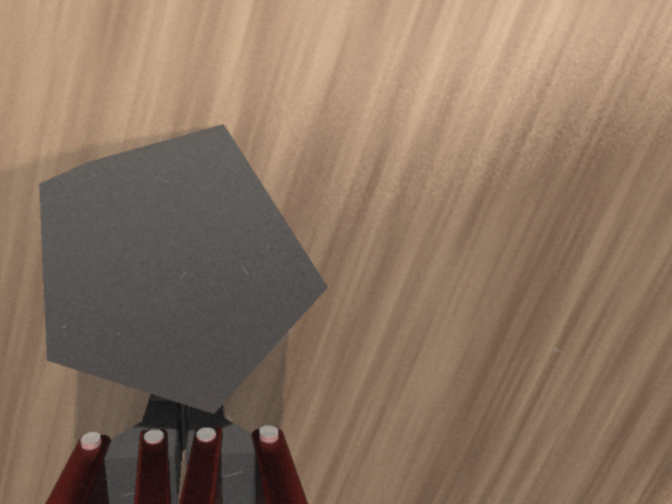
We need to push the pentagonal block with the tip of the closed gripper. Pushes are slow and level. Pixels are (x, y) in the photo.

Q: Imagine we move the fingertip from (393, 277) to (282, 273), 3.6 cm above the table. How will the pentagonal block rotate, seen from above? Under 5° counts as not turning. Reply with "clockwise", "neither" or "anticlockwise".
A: neither
